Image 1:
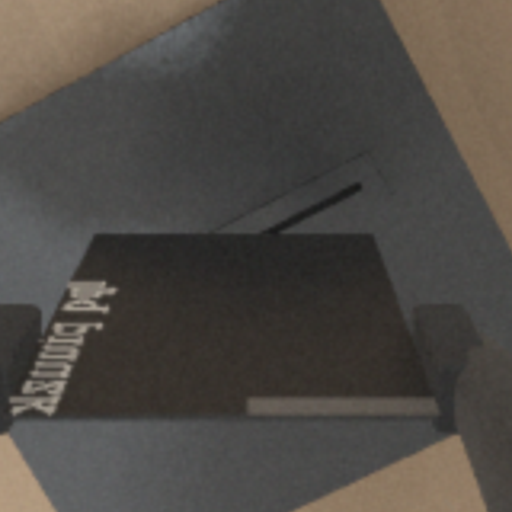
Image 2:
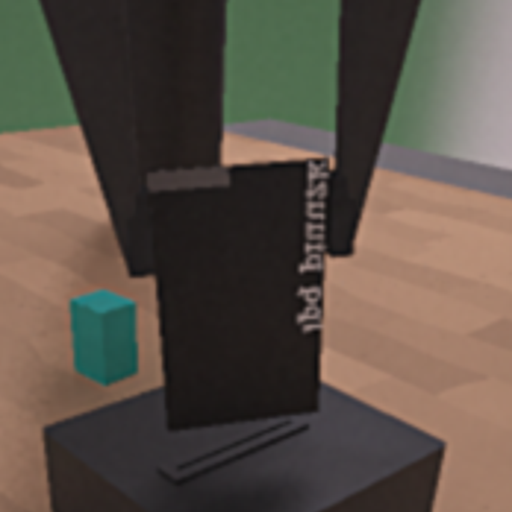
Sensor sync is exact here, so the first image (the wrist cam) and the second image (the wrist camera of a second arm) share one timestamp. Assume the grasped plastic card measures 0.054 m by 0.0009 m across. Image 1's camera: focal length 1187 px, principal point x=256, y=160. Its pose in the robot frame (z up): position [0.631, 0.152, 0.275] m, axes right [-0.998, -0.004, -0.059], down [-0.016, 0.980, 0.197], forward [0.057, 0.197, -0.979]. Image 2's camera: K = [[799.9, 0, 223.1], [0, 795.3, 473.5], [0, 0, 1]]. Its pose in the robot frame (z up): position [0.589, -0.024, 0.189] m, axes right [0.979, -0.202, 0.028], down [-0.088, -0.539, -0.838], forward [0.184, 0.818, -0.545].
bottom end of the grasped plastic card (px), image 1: x=233, y=235
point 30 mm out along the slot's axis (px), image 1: x=230, y=291

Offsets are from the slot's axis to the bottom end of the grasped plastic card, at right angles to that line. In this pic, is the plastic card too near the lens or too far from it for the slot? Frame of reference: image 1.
Too near
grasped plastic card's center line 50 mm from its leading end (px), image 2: x=241, y=283
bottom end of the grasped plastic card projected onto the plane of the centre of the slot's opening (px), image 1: x=238, y=219
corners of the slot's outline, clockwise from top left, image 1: x=126, y=301, x=357, y=182, x=361, y=190, x=130, y=309
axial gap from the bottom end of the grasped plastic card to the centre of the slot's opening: 12.3 mm
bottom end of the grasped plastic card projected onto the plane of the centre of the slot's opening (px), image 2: x=242, y=451

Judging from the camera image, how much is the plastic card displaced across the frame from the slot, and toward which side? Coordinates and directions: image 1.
2.2 mm toward the left

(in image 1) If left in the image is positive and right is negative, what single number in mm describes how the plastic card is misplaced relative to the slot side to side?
+2.2 mm
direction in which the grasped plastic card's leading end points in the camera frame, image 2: [0.03, 0.83, 0.55]
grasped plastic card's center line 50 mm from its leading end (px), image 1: x=227, y=321
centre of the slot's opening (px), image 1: x=242, y=246

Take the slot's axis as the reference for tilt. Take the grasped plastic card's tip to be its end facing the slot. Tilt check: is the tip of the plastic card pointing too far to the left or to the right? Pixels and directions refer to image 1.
left

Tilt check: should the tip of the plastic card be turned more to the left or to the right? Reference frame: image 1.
right
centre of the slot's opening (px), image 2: x=237, y=443
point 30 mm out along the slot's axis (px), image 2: x=240, y=368
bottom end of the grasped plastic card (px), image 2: x=244, y=421

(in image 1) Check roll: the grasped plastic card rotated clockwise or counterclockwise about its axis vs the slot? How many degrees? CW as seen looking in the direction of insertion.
clockwise, 29°

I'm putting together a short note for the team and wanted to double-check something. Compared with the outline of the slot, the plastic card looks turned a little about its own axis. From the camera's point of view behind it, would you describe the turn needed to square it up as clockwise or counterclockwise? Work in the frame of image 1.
Counterclockwise

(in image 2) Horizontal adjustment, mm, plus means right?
-2.1 mm

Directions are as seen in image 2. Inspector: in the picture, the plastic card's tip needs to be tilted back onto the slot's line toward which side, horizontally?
Left

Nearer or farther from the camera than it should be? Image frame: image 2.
nearer
